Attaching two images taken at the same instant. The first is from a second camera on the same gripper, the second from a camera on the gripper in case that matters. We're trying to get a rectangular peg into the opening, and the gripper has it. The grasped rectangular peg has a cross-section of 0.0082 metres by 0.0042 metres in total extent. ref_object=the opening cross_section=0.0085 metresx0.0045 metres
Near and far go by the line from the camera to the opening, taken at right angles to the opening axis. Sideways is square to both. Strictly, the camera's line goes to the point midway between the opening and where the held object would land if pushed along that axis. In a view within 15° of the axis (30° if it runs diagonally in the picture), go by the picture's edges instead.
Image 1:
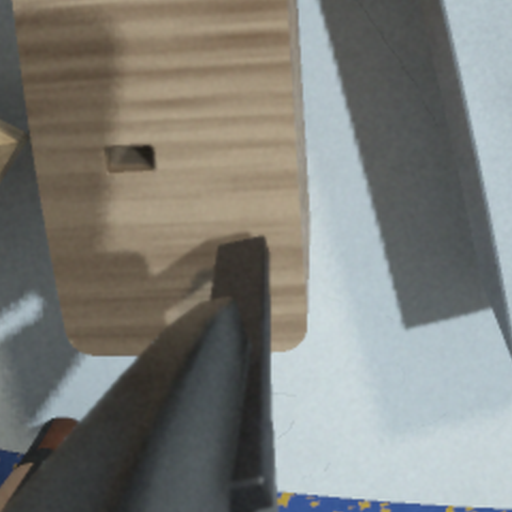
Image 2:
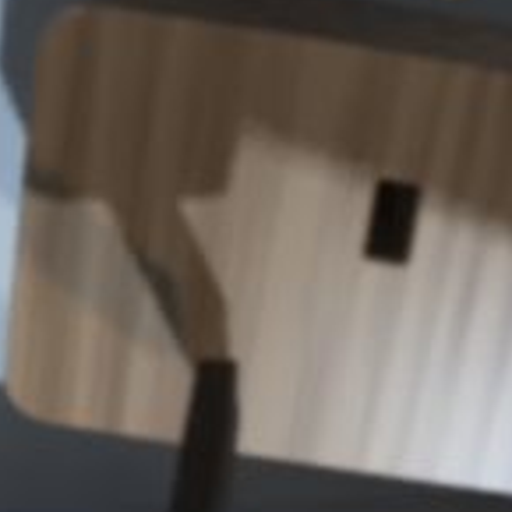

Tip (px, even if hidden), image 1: (243, 250)
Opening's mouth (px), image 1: (129, 160)
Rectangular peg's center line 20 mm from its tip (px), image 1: (240, 306)
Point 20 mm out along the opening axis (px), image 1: (99, 201)
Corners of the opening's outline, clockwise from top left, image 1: (103, 148), (151, 145), (154, 171), (106, 173)
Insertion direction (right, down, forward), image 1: [0.00, -0.34, 0.94]
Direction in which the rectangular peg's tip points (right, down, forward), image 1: [-0.06, -0.33, 0.94]
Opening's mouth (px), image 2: (391, 221)
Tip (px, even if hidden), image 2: (218, 392)
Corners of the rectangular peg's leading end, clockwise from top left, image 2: (201, 360), (233, 360), (235, 424), (203, 424)
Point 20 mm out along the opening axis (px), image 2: (403, 283)
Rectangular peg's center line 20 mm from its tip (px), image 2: (202, 493)
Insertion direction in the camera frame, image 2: [0.00, -0.34, 0.94]
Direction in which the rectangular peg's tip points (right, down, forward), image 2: [0.01, -0.39, 0.92]
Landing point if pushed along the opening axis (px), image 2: (222, 369)
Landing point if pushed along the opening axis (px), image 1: (246, 235)

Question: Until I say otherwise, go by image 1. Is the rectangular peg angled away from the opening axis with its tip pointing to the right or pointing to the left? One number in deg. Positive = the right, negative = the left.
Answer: -2.9

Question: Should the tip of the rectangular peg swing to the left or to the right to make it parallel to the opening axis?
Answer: Right

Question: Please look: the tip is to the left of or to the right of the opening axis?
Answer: Right

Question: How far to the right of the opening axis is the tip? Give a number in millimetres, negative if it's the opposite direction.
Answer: 23.5

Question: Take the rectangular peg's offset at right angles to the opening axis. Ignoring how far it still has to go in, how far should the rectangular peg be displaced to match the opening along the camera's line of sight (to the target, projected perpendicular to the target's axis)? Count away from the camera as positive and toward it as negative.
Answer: -4.1 mm

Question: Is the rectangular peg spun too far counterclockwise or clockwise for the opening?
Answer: Counterclockwise

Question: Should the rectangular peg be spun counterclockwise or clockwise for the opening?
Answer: Clockwise

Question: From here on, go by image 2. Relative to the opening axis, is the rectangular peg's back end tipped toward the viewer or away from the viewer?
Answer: Away
